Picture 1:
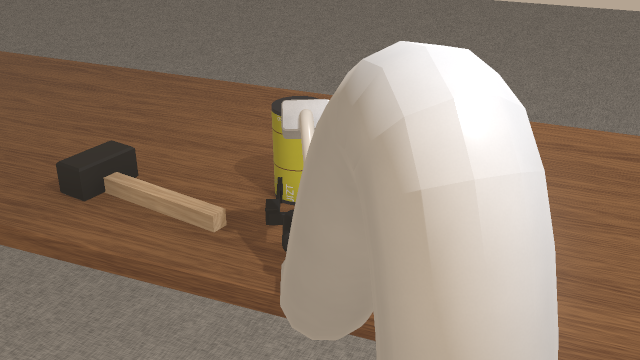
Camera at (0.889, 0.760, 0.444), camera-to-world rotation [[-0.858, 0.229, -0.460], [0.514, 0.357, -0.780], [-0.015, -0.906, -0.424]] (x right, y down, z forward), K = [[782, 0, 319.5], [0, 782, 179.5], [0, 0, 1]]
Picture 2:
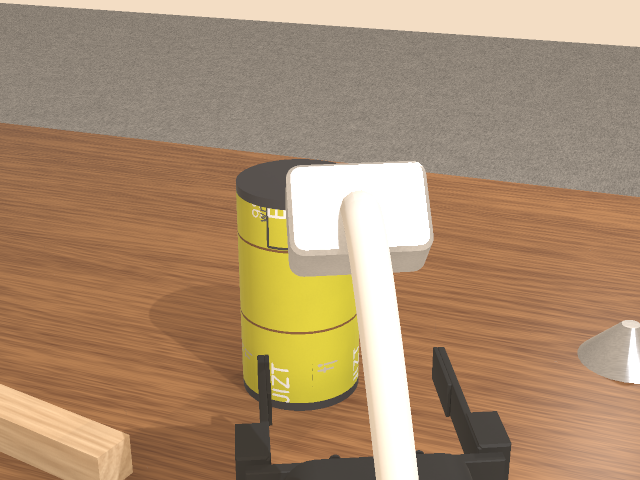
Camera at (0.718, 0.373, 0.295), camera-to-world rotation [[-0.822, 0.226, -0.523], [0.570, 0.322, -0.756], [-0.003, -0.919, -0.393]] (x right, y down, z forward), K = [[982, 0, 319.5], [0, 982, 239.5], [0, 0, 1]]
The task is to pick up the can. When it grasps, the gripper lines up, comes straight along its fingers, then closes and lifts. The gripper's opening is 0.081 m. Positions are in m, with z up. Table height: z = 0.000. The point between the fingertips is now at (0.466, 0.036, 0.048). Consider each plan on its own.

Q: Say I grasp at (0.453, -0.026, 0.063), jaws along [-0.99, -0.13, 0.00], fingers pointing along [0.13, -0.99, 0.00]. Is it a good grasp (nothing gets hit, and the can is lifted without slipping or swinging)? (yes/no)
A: yes

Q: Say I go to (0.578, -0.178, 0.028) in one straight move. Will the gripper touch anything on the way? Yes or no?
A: Yes

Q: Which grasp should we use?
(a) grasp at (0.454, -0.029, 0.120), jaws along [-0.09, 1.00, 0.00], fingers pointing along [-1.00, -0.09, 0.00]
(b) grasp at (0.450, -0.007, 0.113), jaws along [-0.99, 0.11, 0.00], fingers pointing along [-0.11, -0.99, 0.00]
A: (a)

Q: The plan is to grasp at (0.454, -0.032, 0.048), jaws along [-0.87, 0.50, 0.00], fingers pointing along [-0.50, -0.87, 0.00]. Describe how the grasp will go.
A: It's held firmly, and lifts cleanly.

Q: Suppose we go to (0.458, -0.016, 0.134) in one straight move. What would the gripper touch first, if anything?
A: Nothing

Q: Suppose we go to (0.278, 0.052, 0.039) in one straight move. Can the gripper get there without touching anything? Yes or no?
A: Yes
